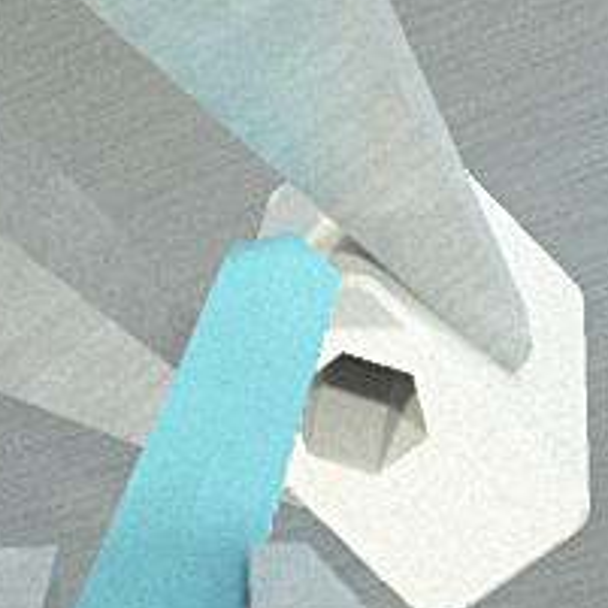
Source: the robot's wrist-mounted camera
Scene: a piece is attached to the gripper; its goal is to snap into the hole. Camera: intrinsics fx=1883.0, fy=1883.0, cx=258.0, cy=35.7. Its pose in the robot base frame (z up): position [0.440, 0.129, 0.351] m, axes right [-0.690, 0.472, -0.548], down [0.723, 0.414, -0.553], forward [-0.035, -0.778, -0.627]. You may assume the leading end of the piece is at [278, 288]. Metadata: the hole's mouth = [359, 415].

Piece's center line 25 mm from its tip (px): [232, 422]
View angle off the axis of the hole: 32°
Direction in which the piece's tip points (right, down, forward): [0.16, -0.30, 0.94]
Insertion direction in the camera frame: [0.15, -0.34, 0.93]
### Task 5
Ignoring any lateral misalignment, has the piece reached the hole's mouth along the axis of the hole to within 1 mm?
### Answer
No
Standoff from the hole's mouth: 2.9 mm
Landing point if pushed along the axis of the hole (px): [283, 274]
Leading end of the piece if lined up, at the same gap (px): [356, 431]
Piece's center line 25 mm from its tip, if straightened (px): [236, 433]
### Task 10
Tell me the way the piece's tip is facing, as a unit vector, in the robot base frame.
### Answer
[-0.36, -0.78, -0.51]
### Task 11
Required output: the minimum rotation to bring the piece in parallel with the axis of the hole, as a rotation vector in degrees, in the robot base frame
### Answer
[-2, 1, -1]
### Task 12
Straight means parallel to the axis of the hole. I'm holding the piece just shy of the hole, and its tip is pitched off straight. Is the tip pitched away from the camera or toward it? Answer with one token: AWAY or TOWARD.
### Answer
AWAY
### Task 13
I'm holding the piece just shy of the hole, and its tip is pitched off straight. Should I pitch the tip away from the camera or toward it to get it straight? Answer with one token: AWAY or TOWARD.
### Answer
TOWARD
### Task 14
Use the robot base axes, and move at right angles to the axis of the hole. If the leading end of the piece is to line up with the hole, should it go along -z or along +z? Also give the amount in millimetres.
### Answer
14.3 mm -z
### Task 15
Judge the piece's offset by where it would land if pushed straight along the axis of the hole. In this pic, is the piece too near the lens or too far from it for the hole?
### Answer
Too near
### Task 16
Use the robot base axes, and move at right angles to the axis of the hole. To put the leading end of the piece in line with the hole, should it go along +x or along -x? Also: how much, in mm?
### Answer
4.9 mm +x
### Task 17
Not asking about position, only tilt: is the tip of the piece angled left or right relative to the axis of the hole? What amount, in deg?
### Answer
1° right
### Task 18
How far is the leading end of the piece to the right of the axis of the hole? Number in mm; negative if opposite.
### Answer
-10.1
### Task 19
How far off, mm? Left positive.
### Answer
10.1 mm
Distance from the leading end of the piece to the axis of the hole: 16.3 mm
